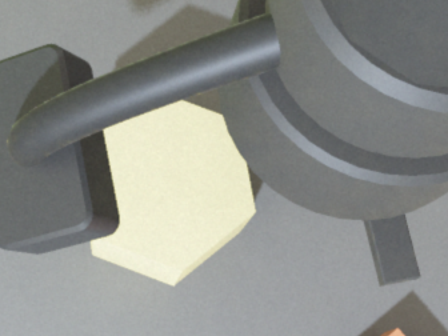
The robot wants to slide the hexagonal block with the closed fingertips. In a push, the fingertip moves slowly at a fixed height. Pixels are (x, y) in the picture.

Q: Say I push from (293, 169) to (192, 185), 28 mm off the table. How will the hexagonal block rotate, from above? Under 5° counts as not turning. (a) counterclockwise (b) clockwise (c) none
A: c
